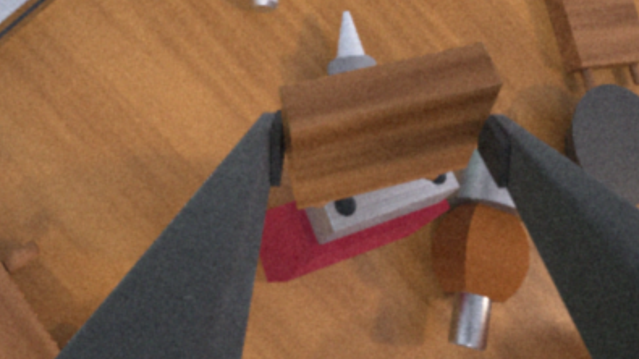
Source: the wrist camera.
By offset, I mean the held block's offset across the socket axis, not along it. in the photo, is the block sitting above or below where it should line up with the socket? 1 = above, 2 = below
2
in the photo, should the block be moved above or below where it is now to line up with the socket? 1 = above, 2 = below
1
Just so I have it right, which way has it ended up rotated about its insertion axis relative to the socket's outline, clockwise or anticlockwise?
Clockwise
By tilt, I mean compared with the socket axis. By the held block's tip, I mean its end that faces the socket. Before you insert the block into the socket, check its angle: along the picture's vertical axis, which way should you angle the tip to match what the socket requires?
Up
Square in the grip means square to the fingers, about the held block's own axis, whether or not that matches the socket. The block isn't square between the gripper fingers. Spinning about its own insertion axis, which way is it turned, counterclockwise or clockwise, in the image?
counterclockwise
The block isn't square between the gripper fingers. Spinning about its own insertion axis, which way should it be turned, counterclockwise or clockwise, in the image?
clockwise
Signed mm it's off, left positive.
8 mm
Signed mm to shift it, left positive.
-8 mm
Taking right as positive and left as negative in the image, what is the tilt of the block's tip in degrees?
18°
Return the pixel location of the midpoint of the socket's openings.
x=392, y=189
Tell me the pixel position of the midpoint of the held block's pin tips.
x=374, y=185
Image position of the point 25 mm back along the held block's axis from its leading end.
x=381, y=143
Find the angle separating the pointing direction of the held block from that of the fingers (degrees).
48
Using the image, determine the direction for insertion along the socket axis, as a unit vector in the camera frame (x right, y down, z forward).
[-0.30, 0.49, 0.82]
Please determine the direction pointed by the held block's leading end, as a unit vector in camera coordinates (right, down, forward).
[0.00, 0.54, 0.84]
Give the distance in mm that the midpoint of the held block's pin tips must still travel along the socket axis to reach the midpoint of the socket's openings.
6 mm
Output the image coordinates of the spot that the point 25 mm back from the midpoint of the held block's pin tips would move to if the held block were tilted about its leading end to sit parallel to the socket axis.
x=413, y=149
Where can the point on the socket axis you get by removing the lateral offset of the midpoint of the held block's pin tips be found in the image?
x=401, y=181
